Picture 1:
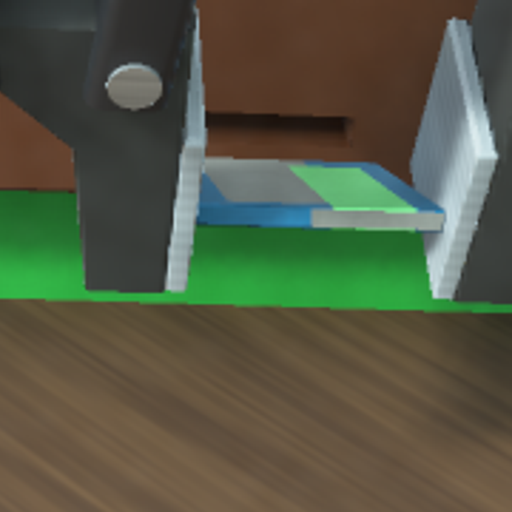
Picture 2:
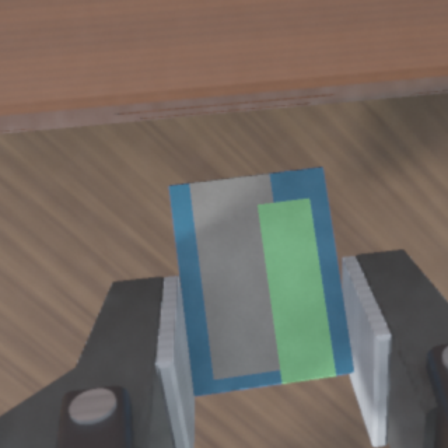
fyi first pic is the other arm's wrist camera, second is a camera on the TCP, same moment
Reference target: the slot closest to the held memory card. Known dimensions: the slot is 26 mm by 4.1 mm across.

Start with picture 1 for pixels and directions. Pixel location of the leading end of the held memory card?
[270, 168]
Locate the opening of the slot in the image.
[244, 128]
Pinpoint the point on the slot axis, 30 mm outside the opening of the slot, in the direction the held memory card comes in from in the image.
[271, 256]
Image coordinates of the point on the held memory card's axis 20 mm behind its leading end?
[300, 197]
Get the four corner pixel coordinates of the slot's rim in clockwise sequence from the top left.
[135, 108], [354, 117], [350, 148], [133, 139]
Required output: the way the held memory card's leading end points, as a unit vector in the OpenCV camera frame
[-0.11, -0.23, 0.97]
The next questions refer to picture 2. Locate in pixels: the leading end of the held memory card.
[246, 177]
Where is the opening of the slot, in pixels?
[226, 110]
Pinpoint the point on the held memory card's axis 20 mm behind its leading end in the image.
[264, 304]
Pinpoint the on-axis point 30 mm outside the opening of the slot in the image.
[247, 299]
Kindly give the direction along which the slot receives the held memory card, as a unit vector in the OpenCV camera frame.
[-0.09, -0.98, -0.20]
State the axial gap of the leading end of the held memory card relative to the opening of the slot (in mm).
10
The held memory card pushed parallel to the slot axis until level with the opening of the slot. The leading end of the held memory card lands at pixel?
[239, 109]
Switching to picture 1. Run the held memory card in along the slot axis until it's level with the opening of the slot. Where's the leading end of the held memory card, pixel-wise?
[261, 128]
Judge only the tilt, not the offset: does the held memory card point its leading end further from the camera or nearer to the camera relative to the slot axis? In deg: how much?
18 deg further
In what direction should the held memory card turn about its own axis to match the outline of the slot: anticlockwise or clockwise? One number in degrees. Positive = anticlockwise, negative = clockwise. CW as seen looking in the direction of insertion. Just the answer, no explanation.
0
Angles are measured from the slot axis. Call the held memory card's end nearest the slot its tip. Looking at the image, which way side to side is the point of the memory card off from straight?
Left
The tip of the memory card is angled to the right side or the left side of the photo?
It is angled to the left side.
